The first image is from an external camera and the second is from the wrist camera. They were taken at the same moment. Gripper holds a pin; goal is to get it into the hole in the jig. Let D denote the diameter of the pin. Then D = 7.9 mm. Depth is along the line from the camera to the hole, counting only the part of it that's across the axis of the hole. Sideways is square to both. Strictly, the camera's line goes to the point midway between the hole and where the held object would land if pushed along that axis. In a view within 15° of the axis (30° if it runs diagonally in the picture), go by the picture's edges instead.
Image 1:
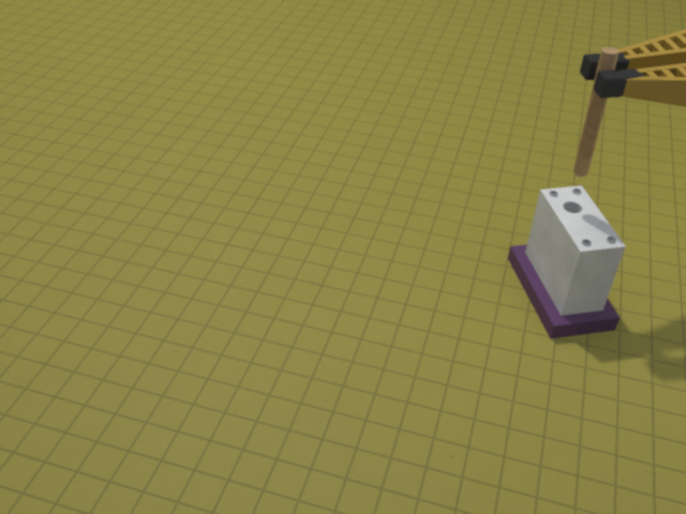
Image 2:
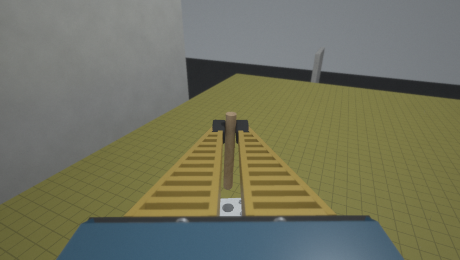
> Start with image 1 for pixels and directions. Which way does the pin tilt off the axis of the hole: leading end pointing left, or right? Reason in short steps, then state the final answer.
Leading end at (579, 175)
50 mm back along its center line: (600, 88)
If it were straight, that would be at (603, 90)
The difference has a component of 3.1 px left
At about 2.15 px/mm, that's 3.1 / 2.15 = 1.4 mm
Its back end leans asin(1.4 / 50) = 2° that way, so its leading end points right
=> right
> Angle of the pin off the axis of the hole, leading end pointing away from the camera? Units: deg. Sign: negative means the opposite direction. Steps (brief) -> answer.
Leading end at (579, 175)
50 mm back along its center line: (600, 88)
If it were straight, that would be at (603, 90)
The difference has a component of 1.3 px away from the camera
At about 0.96 px/mm, that's 1.3 / 0.96 = 1.4 mm
Its back end leans asin(1.4 / 50) = 2° that way, so its leading end points towards the camera
=> -2
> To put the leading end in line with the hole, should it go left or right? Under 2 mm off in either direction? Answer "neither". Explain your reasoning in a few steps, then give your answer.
Leading end at (579, 175), hole at (572, 207)
Gap along the axis ≈ 21.0 mm
Pushed straight in, it lands at (570, 207)
Its miss has a component of 1.6 px left
Scale that way ≈ 1.9 px/mm
Offset = 1.6 / 1.9 = 0.8 mm
=> neither
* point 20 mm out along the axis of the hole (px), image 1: (581, 177)
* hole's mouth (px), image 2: (227, 207)
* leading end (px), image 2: (227, 188)
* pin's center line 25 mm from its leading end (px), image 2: (228, 164)
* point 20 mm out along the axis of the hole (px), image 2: (227, 190)
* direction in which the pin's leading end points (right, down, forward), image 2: [-0.05, 0.90, 0.44]
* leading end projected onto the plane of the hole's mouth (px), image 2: (227, 206)
